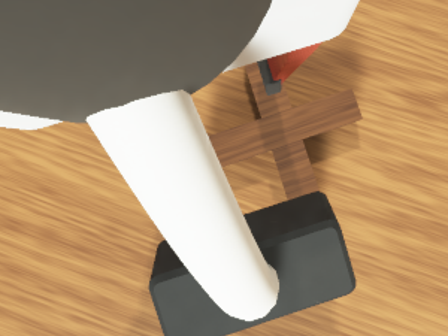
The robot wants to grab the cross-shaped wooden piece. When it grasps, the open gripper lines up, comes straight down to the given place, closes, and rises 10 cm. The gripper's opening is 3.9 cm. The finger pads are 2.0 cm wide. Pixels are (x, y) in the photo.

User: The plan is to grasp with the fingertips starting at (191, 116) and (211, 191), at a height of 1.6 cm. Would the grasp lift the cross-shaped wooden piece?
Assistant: Yes.
